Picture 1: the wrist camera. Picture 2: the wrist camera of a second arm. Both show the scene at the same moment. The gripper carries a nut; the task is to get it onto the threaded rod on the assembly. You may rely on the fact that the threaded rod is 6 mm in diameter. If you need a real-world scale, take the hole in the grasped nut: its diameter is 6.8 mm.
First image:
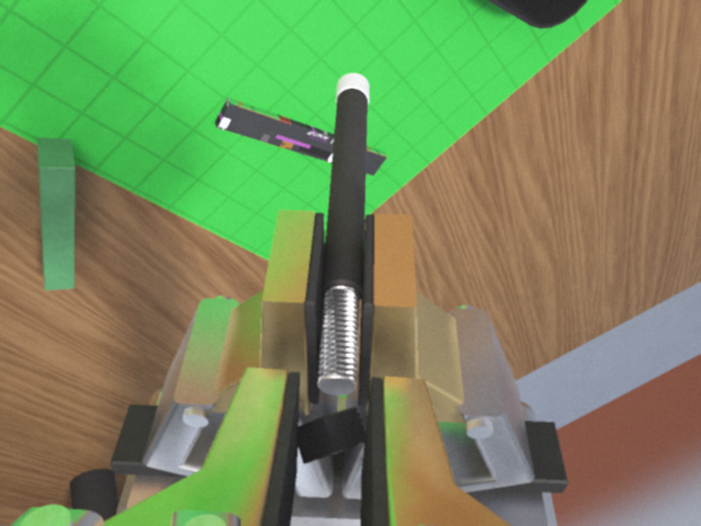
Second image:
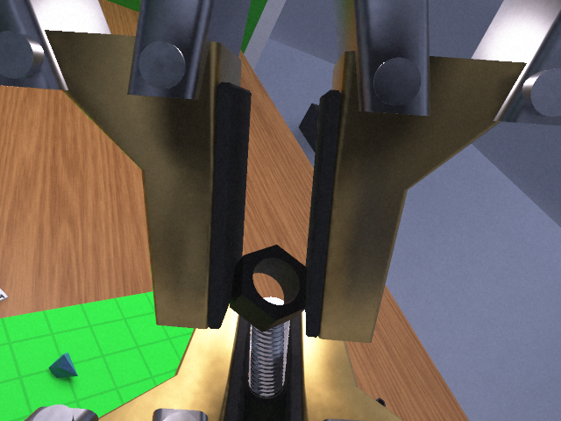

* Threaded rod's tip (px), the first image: (337, 386)
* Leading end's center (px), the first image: (325, 418)
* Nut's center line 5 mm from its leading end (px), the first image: (336, 451)
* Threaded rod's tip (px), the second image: (271, 309)
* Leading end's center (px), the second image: (262, 295)
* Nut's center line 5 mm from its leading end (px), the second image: (276, 280)
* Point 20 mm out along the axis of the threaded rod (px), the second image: (279, 194)
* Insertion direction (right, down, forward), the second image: [-0.06, 0.84, 0.54]
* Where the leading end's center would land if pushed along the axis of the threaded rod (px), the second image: (261, 317)
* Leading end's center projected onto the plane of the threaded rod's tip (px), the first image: (327, 391)
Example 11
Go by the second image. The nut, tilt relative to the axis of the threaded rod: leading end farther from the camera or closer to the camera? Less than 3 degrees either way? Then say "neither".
Farther
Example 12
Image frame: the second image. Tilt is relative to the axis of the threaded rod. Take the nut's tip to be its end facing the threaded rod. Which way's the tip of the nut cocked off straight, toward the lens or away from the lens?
Away
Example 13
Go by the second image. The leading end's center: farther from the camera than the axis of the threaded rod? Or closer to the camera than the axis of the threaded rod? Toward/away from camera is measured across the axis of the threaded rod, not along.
Closer
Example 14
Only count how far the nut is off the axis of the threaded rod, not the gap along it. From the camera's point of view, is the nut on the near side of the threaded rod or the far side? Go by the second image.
The near side.
